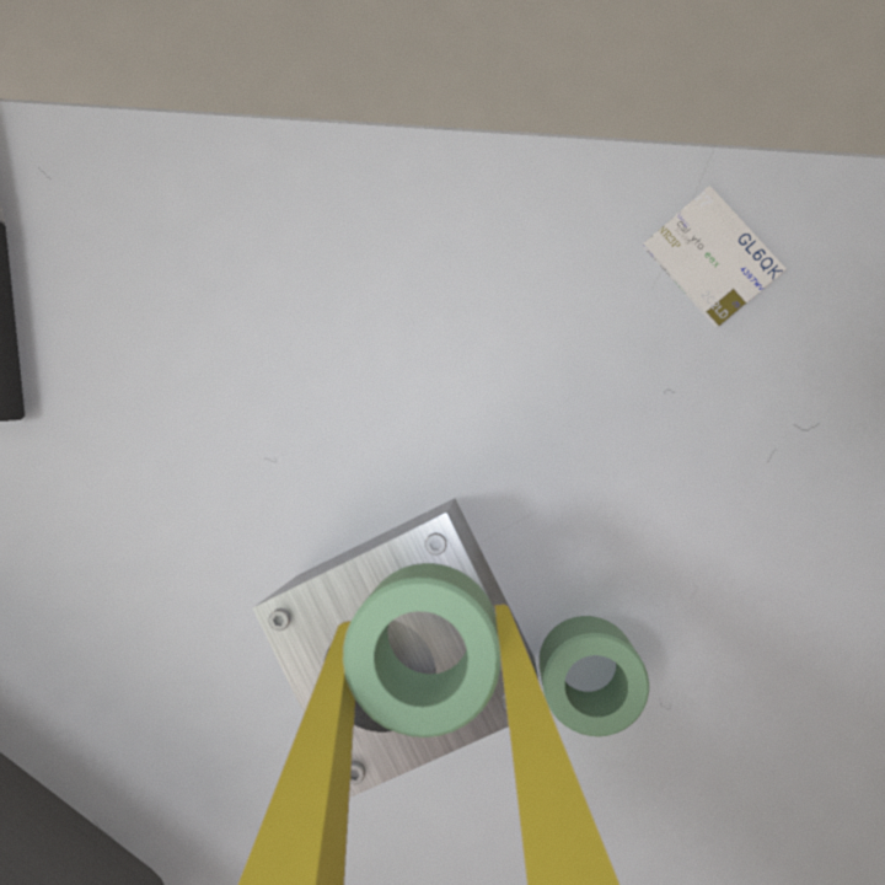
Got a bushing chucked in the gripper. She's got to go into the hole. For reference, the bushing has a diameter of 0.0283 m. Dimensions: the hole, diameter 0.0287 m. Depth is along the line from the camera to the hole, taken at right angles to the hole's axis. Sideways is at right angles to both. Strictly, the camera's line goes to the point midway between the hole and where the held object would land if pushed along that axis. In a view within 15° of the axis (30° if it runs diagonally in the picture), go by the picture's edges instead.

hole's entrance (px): (379, 675)
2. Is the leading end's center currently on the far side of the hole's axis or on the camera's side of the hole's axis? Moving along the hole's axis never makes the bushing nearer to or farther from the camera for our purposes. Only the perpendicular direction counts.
camera's side
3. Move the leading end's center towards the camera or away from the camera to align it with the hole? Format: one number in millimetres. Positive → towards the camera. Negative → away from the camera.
-23
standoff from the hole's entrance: 23 mm
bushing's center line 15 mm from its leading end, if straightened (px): (419, 662)
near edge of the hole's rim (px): (400, 622)
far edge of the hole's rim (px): (358, 727)
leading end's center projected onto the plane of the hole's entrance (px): (439, 599)
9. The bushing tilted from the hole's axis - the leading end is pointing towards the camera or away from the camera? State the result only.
away
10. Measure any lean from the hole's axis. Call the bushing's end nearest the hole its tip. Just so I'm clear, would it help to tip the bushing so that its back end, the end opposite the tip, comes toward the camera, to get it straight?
No
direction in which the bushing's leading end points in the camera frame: [0.07, 0.03, 1.00]
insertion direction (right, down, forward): [0.09, -0.02, 1.00]
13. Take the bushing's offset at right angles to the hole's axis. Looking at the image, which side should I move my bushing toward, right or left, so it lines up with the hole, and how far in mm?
Left, 7 mm
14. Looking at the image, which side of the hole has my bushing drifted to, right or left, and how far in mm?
Right, 7 mm
